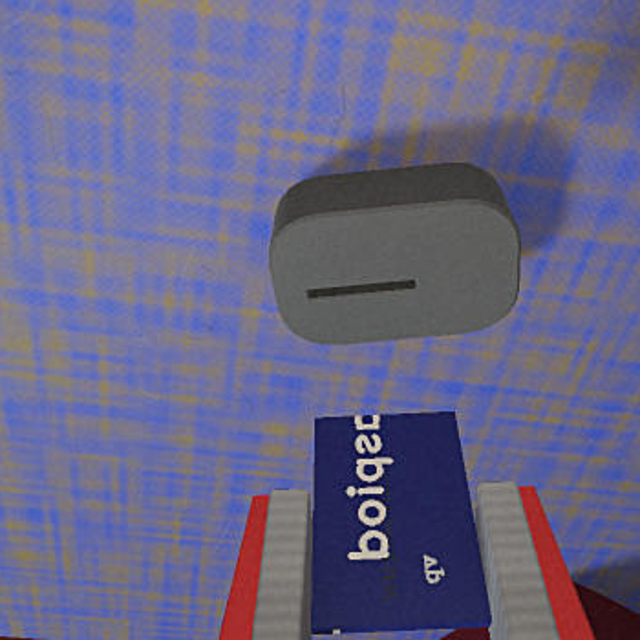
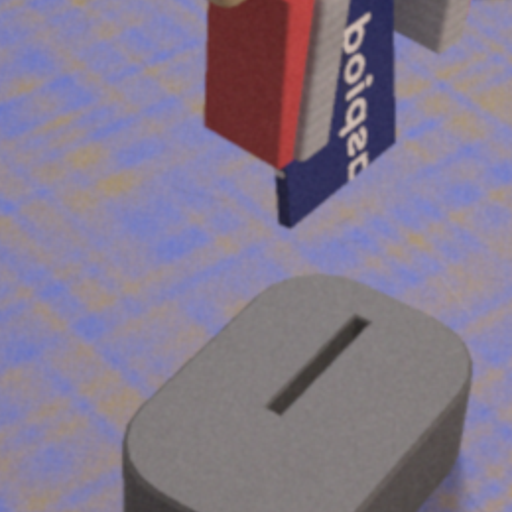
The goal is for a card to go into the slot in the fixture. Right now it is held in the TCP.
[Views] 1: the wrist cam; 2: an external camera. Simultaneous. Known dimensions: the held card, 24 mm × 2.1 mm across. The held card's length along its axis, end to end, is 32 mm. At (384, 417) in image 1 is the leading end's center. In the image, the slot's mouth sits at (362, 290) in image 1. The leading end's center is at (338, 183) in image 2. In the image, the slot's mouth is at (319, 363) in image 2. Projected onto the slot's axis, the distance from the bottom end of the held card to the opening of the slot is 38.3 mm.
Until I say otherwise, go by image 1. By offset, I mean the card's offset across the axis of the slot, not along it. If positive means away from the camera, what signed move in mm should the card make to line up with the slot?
+2.4 mm

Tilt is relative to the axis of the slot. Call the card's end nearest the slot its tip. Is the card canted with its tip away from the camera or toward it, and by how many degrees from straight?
Tip toward the camera, 7.3°

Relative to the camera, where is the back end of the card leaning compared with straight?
Away from the camera

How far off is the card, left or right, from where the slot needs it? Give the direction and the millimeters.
2.8 mm right

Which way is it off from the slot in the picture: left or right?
Right

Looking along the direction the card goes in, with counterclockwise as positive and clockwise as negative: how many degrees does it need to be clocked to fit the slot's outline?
3.5°

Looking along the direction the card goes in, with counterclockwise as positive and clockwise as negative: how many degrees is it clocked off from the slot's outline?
-3.5°
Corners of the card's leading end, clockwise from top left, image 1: (314, 417), (454, 410), (454, 417), (315, 424)
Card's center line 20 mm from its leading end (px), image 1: (394, 536)
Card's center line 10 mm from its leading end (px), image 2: (335, 121)
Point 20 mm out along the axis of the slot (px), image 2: (327, 265)
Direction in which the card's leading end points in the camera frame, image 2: [0.08, 0.76, 0.64]
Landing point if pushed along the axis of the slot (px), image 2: (320, 380)
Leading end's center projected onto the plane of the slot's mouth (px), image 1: (374, 281)
